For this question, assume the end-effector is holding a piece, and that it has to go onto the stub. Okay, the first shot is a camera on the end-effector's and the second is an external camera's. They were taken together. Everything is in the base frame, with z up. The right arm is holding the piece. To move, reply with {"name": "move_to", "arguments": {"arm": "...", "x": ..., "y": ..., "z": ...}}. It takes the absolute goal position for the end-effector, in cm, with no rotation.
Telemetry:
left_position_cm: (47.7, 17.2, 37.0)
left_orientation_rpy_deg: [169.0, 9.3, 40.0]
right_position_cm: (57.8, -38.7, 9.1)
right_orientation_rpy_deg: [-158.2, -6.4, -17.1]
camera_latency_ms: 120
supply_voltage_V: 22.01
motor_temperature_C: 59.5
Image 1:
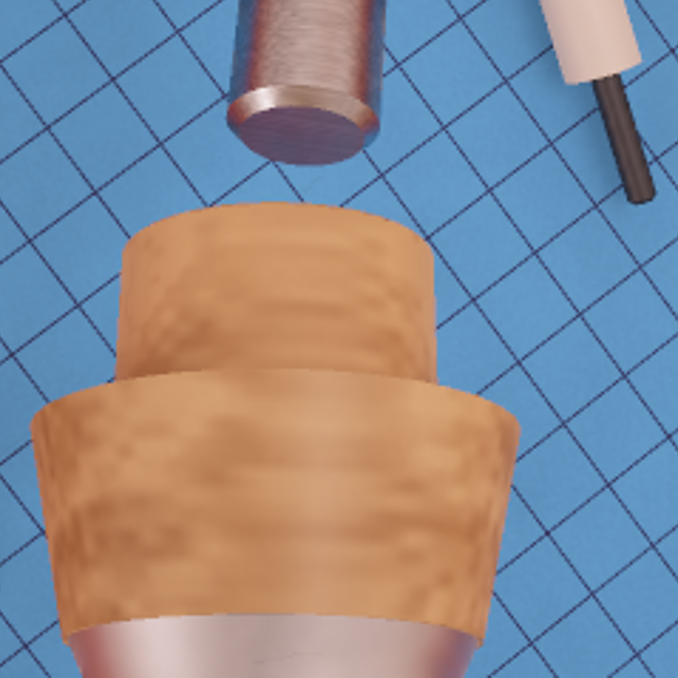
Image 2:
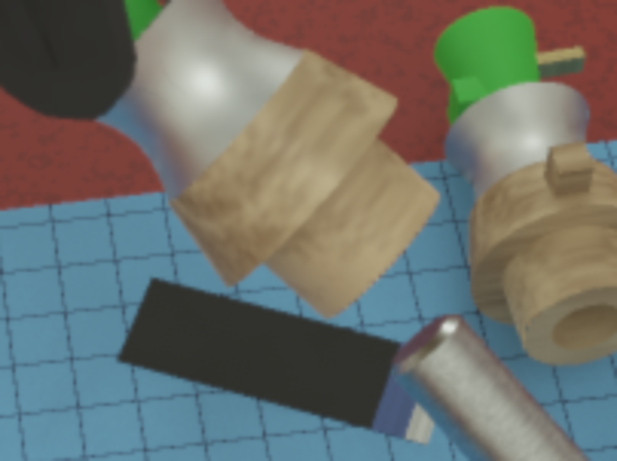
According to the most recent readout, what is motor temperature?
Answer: 59.5 C
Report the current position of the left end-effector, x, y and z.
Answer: (47.7, 17.2, 37.0)
